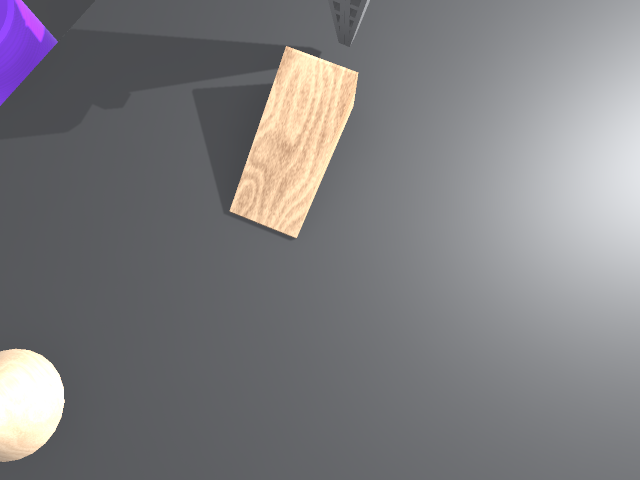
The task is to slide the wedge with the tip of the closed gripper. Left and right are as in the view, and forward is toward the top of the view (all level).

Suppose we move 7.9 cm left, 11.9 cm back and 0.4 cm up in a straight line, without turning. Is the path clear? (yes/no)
no
